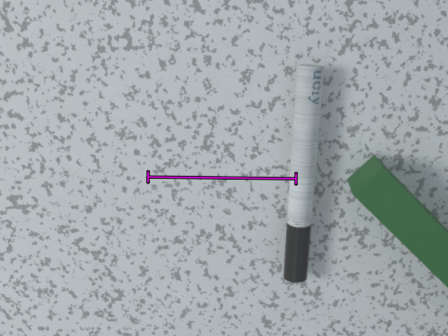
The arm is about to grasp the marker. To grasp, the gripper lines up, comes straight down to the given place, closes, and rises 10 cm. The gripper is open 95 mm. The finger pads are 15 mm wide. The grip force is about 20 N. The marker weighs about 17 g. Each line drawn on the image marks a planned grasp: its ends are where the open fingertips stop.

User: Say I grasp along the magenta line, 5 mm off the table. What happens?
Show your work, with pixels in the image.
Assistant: Open fingertips: (148, 176) and (296, 178)
Way in: a finger hits the marker at (301, 192).
Answer: A finger hits the marker on the way in.
